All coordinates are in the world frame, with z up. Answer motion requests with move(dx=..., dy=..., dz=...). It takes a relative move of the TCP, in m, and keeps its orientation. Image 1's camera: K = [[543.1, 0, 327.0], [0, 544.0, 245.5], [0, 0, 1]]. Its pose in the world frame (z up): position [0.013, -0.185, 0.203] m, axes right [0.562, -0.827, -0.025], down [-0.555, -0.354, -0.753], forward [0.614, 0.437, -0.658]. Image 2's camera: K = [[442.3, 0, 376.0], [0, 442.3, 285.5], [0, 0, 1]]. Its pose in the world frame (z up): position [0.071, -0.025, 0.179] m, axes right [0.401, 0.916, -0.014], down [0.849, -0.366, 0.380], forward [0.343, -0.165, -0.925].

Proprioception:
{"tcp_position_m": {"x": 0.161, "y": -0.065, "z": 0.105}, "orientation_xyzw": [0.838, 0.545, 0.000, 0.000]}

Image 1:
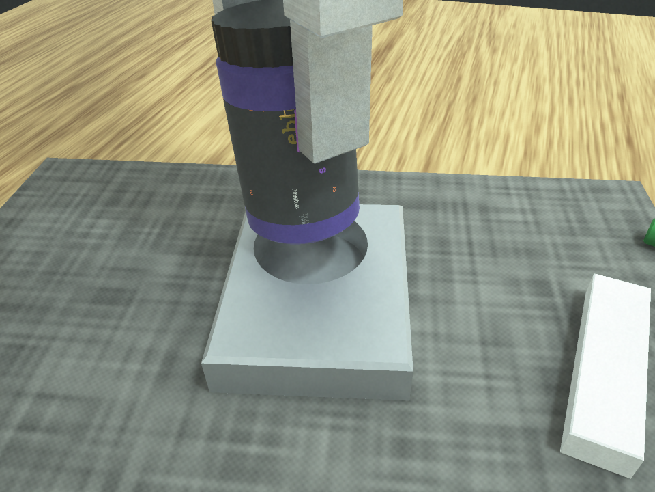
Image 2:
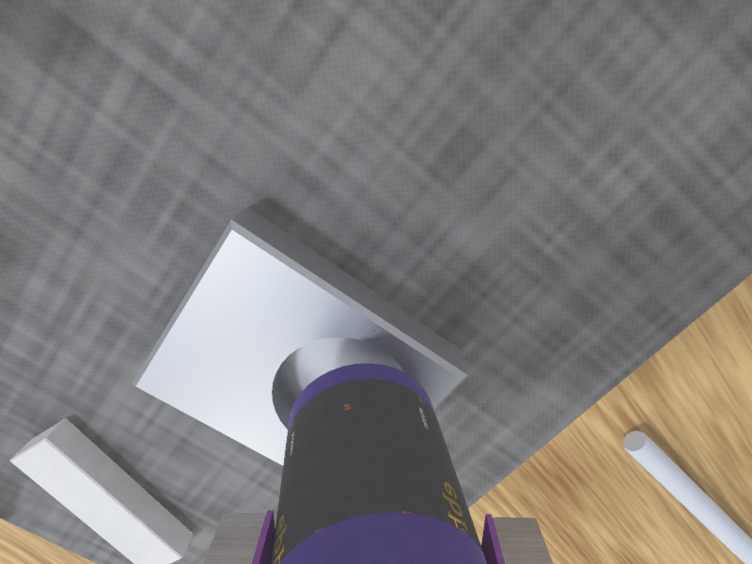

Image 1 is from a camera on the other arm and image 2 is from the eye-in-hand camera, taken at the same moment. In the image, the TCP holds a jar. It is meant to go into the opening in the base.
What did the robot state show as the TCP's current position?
{"x": 0.161, "y": -0.065, "z": 0.105}
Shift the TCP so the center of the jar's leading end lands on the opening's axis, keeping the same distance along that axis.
move(dx=-0.005, dy=-0.006, dz=0.000)
